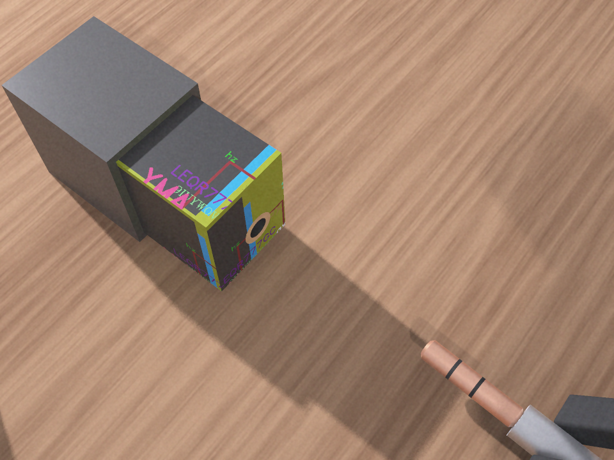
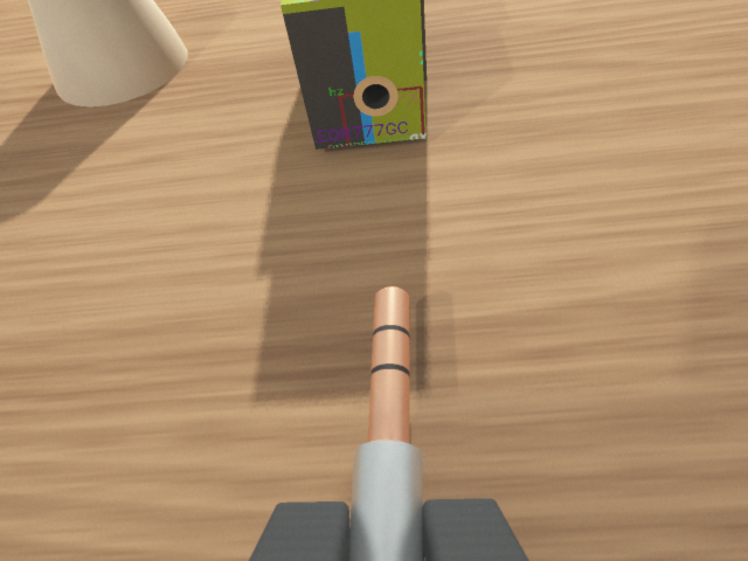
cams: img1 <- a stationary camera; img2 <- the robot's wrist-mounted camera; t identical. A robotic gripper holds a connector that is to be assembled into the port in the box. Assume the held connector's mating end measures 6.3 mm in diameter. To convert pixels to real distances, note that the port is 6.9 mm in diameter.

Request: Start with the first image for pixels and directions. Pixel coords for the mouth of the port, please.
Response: [258, 227]

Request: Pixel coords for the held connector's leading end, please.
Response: [425, 347]

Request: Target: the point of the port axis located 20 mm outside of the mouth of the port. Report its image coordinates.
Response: [311, 265]

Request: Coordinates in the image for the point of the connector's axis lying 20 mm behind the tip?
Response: [486, 394]

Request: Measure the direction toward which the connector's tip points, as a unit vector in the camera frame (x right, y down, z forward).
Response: [-0.75, -0.57, 0.34]

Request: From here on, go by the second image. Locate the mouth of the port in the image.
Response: [375, 96]

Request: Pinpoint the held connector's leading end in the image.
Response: [392, 293]

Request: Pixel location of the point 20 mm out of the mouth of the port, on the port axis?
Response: [377, 146]

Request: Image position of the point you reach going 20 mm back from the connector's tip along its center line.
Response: [389, 392]

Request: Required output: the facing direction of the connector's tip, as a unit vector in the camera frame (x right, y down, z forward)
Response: [0.04, -0.79, 0.62]

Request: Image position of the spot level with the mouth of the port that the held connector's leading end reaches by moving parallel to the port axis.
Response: [384, 112]

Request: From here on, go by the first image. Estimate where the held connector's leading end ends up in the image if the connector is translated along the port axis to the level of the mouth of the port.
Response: [262, 231]

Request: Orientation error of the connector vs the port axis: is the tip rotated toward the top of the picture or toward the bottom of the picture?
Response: up

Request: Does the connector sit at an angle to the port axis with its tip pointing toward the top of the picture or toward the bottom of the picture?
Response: up

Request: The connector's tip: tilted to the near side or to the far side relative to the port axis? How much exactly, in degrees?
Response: 1 degree to the far side

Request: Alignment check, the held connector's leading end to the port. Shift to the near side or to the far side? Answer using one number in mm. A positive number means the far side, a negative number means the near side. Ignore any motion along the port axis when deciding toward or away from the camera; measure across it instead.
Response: -5

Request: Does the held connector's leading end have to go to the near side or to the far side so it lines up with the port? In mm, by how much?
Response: 5 mm to the near side

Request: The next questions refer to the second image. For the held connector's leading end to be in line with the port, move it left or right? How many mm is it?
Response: 2 mm left

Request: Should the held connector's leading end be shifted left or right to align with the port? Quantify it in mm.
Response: 2 mm left
